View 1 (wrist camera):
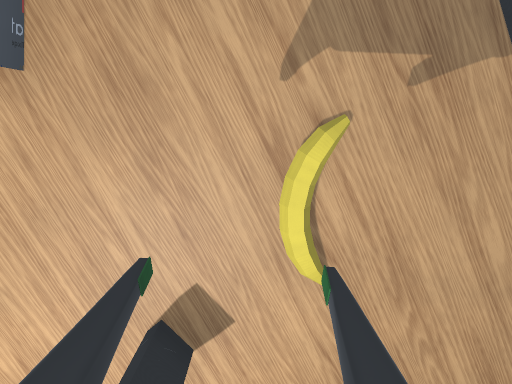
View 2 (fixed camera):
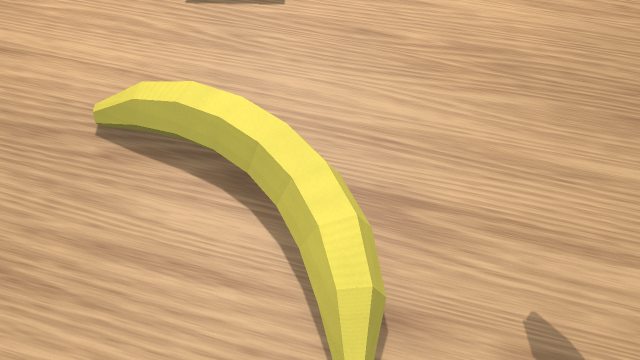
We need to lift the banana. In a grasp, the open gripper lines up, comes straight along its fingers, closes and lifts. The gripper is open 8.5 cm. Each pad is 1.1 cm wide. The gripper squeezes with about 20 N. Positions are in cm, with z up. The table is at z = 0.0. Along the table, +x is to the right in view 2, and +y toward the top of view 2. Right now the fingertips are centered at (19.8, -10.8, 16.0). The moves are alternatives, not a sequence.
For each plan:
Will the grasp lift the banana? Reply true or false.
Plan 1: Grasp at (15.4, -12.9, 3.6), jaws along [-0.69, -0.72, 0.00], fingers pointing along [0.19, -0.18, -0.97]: false
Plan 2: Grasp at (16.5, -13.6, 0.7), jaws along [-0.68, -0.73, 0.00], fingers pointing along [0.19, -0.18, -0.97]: true
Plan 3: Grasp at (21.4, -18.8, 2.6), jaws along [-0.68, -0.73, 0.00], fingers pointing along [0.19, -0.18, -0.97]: false
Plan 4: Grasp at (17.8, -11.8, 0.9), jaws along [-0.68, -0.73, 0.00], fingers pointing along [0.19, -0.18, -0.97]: true
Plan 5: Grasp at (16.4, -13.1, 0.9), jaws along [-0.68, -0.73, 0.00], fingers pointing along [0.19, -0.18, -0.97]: true
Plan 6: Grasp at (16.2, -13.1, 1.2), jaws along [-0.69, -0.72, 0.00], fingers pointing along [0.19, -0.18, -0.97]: true
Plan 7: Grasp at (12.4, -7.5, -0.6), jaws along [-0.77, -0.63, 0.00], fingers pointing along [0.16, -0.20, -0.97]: false
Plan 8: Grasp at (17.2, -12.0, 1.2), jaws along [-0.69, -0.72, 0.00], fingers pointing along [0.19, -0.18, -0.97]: true
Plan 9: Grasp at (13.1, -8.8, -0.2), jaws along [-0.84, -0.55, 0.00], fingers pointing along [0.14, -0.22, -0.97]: false
